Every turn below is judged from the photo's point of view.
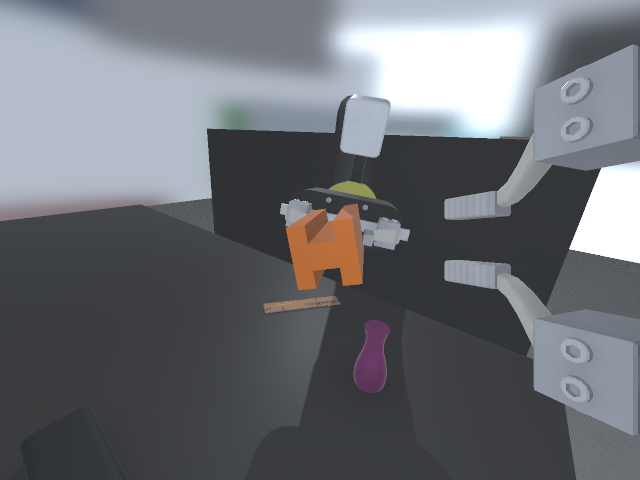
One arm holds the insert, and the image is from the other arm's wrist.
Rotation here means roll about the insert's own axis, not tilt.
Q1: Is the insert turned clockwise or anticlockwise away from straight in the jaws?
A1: anticlockwise
